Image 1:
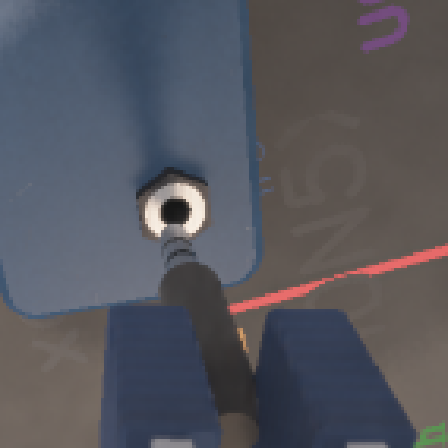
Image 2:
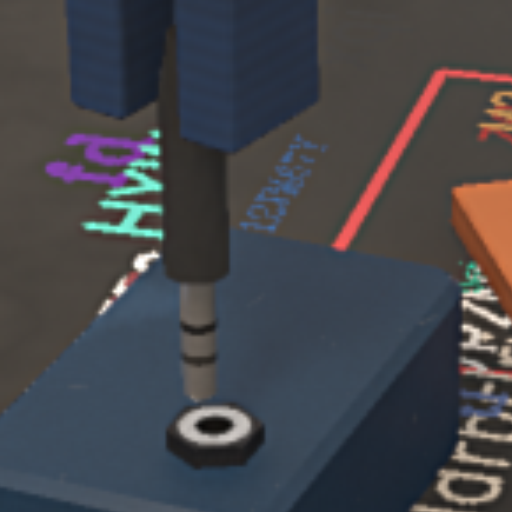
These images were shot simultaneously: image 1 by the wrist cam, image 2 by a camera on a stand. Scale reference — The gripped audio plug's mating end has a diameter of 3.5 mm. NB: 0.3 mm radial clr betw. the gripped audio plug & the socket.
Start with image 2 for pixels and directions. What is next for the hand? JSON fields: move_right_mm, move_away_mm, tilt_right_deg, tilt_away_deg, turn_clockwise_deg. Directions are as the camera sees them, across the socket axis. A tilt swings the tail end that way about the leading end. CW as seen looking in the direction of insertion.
{"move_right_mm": 1.3, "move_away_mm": 0.7, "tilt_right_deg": 0, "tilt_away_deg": 0, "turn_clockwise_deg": 0}
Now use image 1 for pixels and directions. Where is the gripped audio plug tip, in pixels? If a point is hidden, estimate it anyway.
[173, 235]
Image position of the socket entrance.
[175, 212]
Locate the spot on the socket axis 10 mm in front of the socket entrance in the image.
[186, 246]
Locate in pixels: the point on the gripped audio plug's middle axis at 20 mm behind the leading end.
[197, 318]
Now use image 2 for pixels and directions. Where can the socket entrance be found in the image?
[214, 425]
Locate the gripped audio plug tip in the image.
[200, 394]
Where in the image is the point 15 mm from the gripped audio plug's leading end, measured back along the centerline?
[196, 260]
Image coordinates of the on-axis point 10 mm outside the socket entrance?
[212, 338]
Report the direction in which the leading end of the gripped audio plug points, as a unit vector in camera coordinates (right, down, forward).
[0.01, 0.80, 0.60]
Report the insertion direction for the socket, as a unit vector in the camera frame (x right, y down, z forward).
[0.01, 0.80, 0.60]
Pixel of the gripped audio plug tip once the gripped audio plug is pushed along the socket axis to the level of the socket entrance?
[201, 429]
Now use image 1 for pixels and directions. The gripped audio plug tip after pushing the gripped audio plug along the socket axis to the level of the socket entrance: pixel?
[169, 222]
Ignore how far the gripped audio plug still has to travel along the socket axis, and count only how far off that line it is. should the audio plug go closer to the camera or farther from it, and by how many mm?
closer to the camera, 1.1 mm
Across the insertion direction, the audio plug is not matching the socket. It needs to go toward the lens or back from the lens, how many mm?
Toward the lens, 1.1 mm.
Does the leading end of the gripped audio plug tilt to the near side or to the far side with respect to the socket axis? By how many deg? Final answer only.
0°
